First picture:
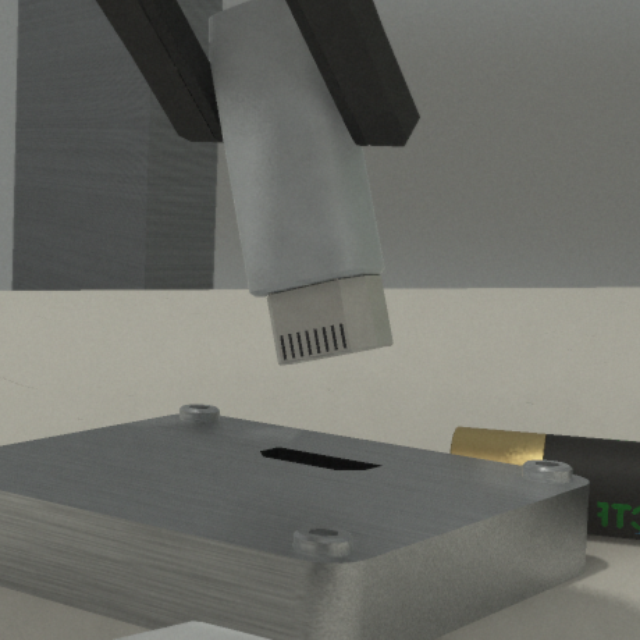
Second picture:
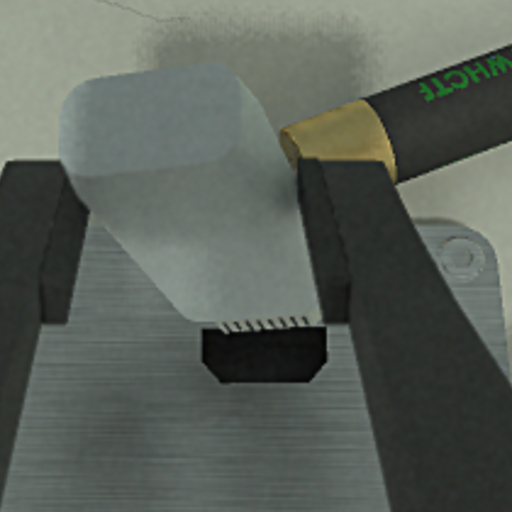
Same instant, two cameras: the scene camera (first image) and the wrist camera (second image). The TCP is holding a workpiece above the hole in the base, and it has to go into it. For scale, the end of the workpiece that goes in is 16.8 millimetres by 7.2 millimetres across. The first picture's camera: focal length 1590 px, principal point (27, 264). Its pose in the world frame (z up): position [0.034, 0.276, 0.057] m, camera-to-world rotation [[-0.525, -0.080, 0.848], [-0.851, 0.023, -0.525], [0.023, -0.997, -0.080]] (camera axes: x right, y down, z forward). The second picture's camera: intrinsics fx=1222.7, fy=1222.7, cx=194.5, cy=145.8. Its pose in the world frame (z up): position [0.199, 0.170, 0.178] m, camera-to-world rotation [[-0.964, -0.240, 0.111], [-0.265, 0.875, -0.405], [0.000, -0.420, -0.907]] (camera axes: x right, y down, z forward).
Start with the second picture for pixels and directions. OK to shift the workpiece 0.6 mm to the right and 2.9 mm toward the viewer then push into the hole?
No. Tilt the workpiece's top 15.5° to the right, pivoting on its leading end. Then make that move, and guide it straight in.
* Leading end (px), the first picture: (329, 356)
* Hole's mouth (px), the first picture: (314, 459)
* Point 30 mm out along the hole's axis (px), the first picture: (322, 248)
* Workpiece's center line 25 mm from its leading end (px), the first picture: (299, 185)
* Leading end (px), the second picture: (269, 302)
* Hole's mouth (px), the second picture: (264, 355)
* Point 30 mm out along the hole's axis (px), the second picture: (277, 286)
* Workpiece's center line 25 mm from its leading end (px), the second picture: (221, 229)
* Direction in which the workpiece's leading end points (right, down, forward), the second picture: [0.27, 0.43, 0.86]
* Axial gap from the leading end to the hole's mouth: 14.5 mm
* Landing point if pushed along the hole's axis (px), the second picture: (263, 334)
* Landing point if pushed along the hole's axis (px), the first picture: (325, 456)
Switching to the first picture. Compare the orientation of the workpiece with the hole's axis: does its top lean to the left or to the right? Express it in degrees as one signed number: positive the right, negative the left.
-12.0
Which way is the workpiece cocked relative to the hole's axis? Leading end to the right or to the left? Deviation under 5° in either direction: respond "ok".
Right
